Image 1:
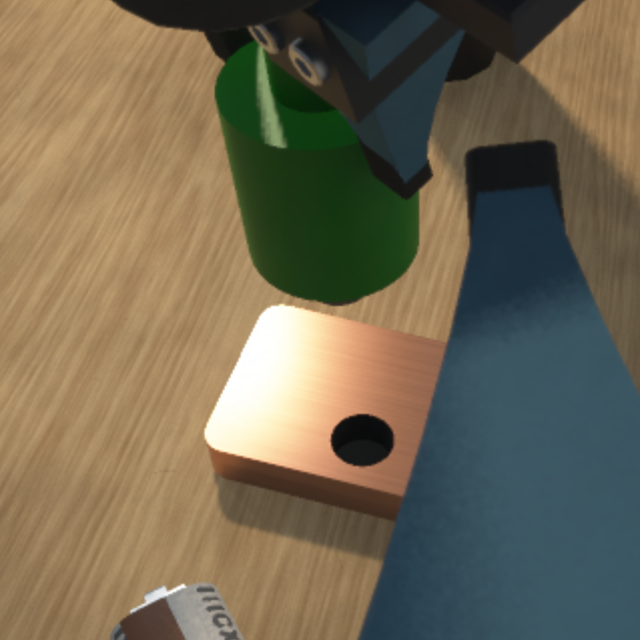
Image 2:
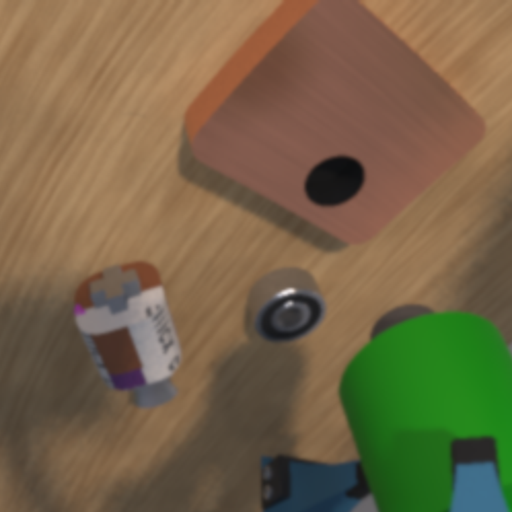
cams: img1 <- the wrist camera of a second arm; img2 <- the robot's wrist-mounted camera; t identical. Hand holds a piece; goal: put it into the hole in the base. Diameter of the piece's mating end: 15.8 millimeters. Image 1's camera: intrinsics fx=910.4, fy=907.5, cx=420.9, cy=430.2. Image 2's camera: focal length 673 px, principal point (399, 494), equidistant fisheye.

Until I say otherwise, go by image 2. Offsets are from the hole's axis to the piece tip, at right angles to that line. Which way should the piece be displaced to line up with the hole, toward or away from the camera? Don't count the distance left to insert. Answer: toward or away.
away

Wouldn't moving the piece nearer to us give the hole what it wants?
No

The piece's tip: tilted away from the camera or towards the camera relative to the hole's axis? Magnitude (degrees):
away, 2 deg

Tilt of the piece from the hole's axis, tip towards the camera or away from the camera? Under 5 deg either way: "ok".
ok
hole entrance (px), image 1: (362, 439)
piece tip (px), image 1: (339, 281)
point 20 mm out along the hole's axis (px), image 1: (362, 396)
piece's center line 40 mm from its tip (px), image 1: (322, 135)
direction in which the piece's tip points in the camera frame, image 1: [0.00, 0.56, 0.83]
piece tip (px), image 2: (403, 328)
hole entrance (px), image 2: (335, 181)
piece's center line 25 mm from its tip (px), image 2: (442, 417)
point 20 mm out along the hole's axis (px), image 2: (358, 223)
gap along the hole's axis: 61.7 mm
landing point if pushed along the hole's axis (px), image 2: (321, 173)
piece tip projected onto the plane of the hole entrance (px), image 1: (343, 435)

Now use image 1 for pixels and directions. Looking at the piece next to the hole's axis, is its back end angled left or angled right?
left

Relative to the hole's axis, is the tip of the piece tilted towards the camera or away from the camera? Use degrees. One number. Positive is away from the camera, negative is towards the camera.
1

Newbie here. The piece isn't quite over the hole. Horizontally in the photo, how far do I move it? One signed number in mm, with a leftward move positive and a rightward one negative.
-5.2 mm

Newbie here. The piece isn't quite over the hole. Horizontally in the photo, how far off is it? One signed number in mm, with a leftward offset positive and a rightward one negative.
+5.2 mm
